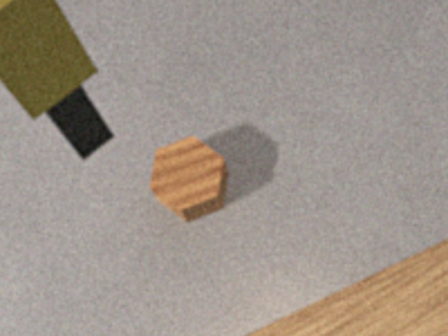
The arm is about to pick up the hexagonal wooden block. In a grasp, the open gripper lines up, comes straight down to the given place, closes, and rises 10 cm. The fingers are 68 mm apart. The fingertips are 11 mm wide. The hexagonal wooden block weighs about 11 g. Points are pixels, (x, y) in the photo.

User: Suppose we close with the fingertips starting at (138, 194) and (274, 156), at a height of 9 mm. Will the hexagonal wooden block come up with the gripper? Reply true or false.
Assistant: true
